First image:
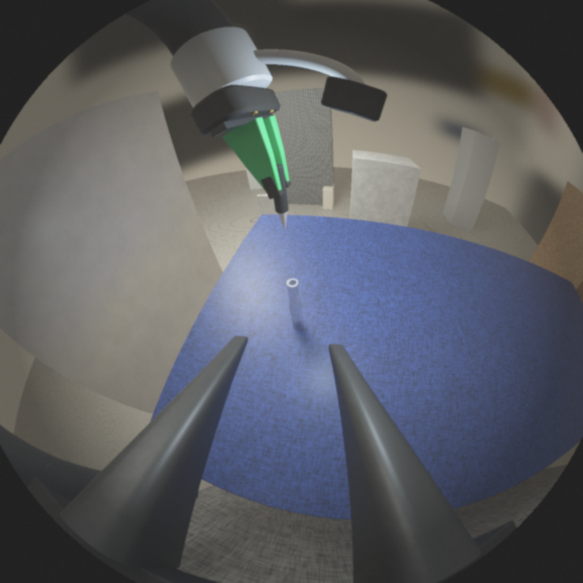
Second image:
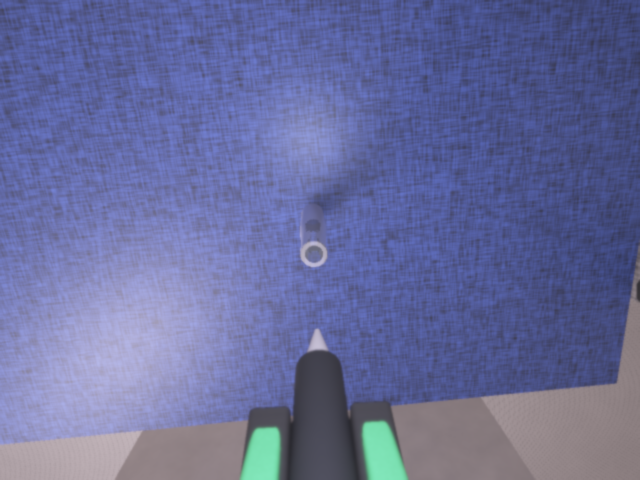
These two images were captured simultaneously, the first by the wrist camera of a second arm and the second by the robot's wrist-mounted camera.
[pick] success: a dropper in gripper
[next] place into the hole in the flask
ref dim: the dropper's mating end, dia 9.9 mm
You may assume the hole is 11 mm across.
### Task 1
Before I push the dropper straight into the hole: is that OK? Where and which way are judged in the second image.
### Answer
Yes. It's lined up and straight, so push it straight in.
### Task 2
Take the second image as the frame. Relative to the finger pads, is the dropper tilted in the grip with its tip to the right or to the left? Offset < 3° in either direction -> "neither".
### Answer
neither
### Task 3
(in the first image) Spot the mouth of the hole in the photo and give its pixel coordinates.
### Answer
(292, 282)
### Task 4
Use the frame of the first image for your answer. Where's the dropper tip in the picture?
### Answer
(284, 228)
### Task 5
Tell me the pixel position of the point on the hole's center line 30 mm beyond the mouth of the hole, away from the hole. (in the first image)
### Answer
(290, 266)
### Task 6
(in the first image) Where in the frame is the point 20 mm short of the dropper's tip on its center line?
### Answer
(282, 212)
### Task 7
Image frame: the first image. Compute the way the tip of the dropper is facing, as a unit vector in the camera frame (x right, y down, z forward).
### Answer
[0.10, 0.63, 0.77]
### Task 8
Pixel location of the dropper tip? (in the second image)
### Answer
(317, 331)
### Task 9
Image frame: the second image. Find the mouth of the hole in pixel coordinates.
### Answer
(314, 254)
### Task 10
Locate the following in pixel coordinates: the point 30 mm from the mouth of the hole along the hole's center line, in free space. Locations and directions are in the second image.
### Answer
(314, 272)
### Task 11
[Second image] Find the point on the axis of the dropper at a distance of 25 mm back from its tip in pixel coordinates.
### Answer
(318, 375)
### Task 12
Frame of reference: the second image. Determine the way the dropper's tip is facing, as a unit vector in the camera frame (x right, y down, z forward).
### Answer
[-0.04, -0.26, 0.96]
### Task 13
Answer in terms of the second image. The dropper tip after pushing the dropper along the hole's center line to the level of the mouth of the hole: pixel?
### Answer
(314, 254)
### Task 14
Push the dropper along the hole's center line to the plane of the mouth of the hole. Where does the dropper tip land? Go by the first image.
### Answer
(292, 282)
